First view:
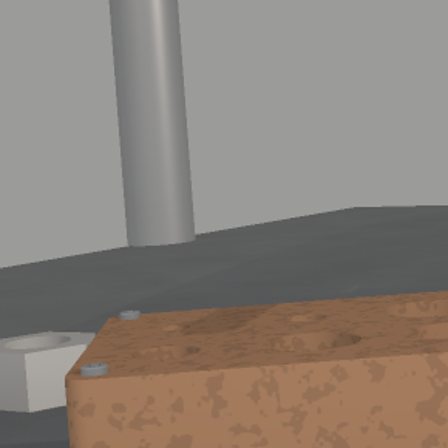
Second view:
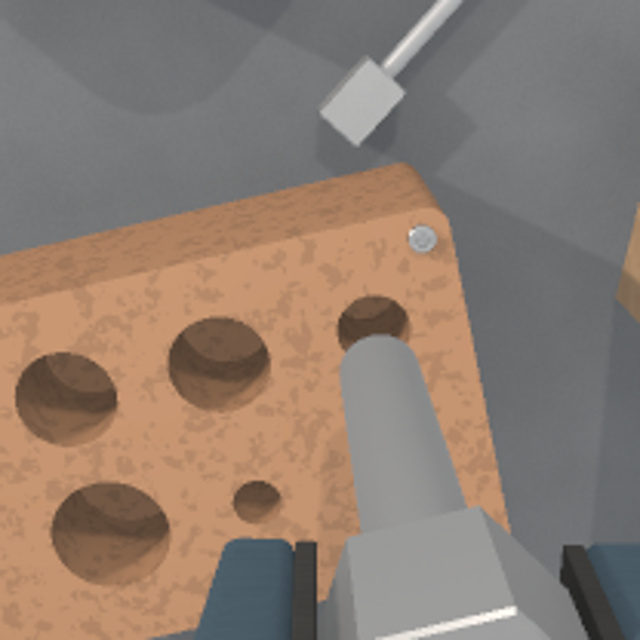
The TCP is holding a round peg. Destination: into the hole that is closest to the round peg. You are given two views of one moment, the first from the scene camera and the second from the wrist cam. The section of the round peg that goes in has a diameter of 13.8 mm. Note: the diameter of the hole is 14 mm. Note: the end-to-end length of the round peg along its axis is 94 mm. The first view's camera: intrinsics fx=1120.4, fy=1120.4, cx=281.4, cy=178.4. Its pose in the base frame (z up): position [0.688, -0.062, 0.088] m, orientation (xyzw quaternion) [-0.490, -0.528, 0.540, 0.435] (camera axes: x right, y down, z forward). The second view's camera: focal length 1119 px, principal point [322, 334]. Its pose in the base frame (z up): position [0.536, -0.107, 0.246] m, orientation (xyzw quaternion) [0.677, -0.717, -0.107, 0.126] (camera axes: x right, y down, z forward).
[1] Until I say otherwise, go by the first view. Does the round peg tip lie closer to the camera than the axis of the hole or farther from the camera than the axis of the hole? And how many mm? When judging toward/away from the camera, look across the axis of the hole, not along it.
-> Closer, 0.2 mm

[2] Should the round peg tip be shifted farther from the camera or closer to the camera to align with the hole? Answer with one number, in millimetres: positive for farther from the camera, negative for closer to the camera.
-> 0.2

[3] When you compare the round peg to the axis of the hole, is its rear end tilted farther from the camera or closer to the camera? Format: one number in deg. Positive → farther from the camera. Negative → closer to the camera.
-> 0
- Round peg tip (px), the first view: [161, 242]
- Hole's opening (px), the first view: [165, 352]
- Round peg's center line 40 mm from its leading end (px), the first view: [146, 44]
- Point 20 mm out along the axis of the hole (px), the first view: [158, 254]
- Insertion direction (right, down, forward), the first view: [0.07, 1.00, 0.04]
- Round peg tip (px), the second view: [379, 372]
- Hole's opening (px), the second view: [373, 330]
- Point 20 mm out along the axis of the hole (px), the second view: [383, 367]
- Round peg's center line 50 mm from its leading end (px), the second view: [412, 511]
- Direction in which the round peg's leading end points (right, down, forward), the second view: [-0.04, -0.32, 0.95]
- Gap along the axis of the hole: 22.6 mm
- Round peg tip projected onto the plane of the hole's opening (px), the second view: [369, 330]
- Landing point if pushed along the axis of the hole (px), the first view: [169, 352]
